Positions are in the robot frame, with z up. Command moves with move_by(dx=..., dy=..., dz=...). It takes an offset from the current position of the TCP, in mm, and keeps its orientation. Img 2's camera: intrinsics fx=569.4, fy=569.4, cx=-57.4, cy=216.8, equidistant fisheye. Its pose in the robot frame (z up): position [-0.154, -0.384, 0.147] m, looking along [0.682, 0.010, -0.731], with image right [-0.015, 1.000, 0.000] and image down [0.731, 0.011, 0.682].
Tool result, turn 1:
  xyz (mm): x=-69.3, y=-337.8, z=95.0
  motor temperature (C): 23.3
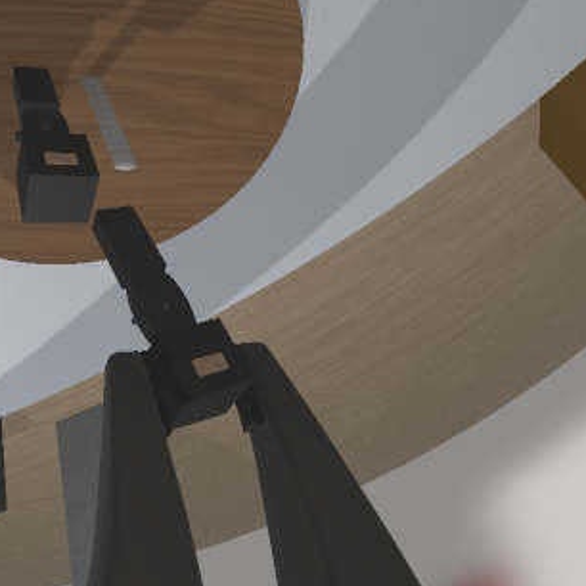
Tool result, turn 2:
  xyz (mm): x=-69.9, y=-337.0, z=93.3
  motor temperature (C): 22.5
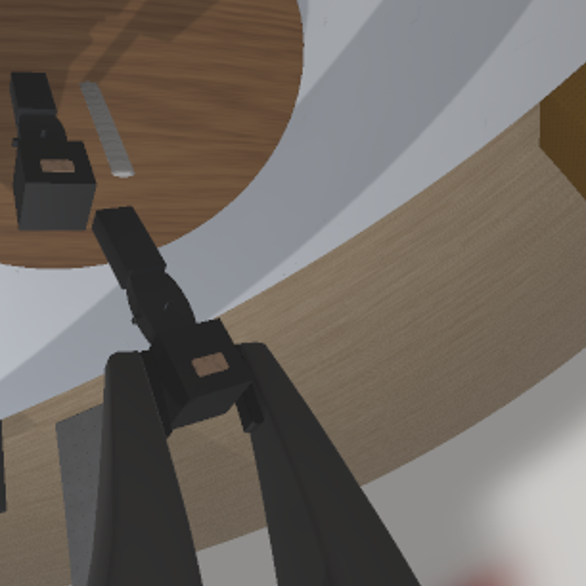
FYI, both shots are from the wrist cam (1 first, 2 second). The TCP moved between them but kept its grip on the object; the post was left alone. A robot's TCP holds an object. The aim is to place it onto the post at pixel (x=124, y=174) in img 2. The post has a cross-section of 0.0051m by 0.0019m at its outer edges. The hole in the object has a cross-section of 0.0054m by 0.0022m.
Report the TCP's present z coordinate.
93.3 mm
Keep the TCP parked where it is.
move_by(dx=0.0, dy=0.0, dz=0.0)
